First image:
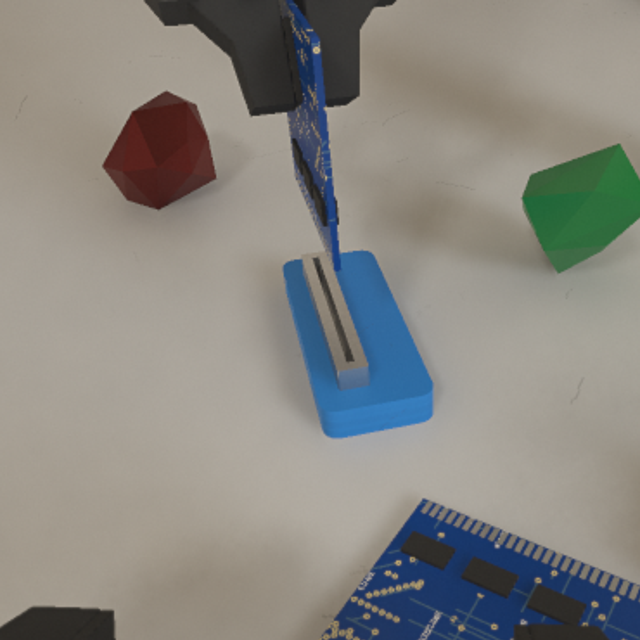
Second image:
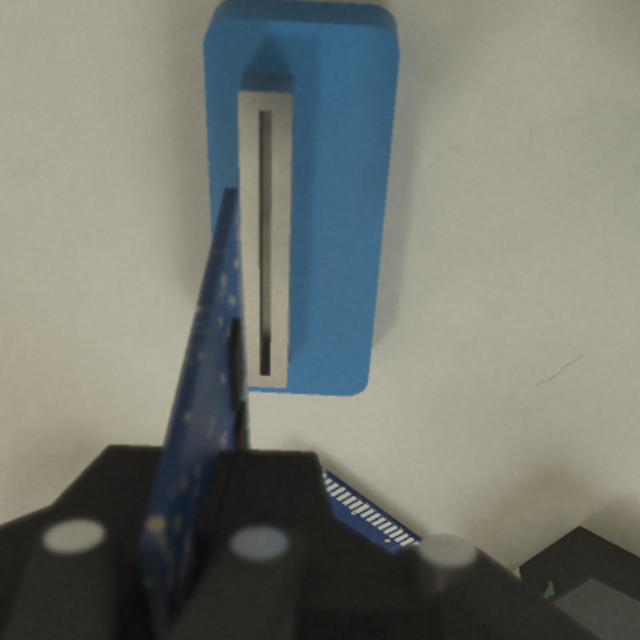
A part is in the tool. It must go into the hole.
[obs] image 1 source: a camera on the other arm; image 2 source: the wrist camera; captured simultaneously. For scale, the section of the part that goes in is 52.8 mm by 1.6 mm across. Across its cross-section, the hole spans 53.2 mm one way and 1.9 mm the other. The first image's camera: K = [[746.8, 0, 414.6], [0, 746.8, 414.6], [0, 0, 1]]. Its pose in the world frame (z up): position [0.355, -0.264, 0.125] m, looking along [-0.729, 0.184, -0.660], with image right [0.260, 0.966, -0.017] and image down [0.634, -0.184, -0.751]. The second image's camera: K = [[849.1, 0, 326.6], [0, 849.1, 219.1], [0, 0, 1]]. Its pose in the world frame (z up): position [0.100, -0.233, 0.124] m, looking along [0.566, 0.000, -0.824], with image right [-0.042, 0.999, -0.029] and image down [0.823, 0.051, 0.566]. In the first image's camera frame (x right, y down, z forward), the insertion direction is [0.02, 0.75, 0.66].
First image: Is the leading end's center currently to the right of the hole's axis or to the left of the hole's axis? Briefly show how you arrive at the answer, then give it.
Leading end at (316, 220), hole at (331, 304)
Gap along the axis ≈ 23.8 mm
Pushed straight in, it lands at (325, 301)
Its miss has a component of 5.6 px to the left
Scale that way ≈ 3.7 px/mm
Offset = 5.6 / 3.7 = 1.5 mm
Final answer: Left
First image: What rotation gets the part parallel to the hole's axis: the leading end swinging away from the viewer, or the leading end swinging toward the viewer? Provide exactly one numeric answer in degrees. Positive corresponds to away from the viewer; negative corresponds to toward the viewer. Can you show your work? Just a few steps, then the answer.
If it were straight, the part would be seen about 64° from end-on
It's seen about 63° from end-on
Its rear end leans 64 - 63 = 1° toward the viewer, so its leading end points away from the viewer
Final answer: -1
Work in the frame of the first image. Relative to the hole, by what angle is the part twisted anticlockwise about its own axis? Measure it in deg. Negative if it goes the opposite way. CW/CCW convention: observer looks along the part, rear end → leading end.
+1
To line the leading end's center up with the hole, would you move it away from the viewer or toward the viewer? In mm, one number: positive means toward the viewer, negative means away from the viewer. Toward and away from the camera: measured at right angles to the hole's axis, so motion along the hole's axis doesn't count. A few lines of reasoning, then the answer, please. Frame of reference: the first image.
The first image: leading end at (316, 220), hole at (331, 304)
The second image: leading end at (240, 349), hole at (265, 257)
Let g be the gap along the axis, d the offset away from the first image's camera, and s the offset to the right in the first image
s ≈ -1.5 mm
In the first image it looks 21.2 mm out along the axis: 0.84 g + 0.54 d = 21.2
In the second image it looks 12.9 mm out along the axis: 0.61 g - 0.79 d = 12.9
Solving: g = 23.9 mm, d = 2.1 mm
Final answer: +2.1
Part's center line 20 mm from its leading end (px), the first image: (307, 141)
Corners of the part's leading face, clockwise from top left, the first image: (295, 179), (301, 178), (340, 270), (333, 271)
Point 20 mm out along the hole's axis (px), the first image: (324, 237)
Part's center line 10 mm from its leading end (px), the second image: (231, 403)
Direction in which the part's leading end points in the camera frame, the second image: [0.03, -0.57, 0.82]
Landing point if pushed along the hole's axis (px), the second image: (257, 246)
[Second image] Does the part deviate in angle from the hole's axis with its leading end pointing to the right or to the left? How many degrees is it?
0°
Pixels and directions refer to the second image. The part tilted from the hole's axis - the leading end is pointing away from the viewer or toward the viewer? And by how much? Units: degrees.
0°
